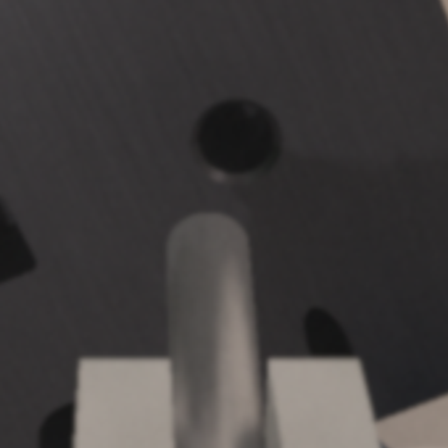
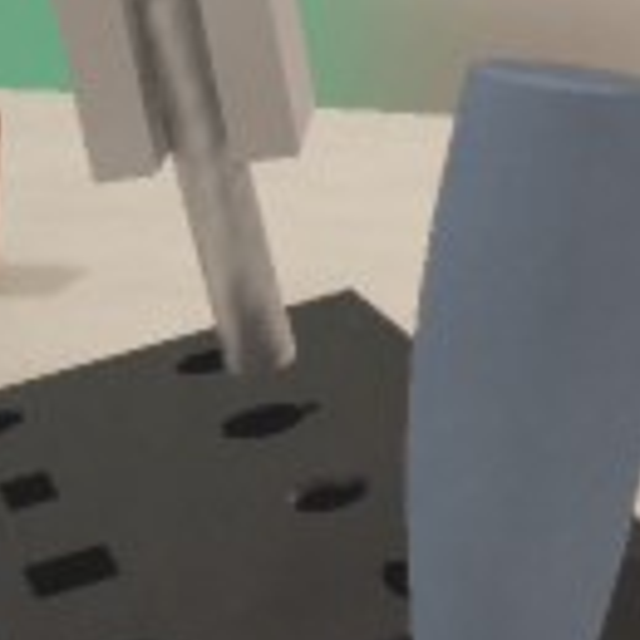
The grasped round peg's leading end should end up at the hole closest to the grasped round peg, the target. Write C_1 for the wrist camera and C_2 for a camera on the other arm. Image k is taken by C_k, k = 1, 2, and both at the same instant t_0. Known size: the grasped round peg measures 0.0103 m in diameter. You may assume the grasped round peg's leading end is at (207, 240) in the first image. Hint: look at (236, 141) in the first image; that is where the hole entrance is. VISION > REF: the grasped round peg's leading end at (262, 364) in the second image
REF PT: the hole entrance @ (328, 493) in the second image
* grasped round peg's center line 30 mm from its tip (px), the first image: (215, 402)
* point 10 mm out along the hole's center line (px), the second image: (316, 432)
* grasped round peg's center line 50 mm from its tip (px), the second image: (183, 53)
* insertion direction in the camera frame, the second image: [0.16, 0.92, 0.35]
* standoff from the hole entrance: 23 mm
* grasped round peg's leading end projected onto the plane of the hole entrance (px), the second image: (293, 509)
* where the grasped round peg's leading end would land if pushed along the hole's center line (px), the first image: (202, 170)

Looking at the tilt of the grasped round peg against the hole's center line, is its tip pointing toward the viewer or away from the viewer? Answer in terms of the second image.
away

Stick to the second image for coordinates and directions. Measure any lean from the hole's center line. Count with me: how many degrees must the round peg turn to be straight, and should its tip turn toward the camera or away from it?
11 degrees, toward the camera.

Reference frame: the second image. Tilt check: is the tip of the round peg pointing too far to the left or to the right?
right

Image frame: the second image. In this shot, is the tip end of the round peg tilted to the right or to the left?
It's tilted to the right.

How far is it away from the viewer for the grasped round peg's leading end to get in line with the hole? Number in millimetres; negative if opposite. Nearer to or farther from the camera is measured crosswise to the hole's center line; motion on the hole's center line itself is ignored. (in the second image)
+3

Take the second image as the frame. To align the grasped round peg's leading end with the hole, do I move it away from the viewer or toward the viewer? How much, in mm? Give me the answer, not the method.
away, 3 mm

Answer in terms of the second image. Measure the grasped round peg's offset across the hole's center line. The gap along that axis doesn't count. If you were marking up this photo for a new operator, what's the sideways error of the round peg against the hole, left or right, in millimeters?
Left, 6 mm

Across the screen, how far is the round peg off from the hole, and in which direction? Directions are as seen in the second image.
6 mm to the left

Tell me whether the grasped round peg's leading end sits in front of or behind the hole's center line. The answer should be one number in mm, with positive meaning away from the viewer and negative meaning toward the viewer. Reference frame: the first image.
+4
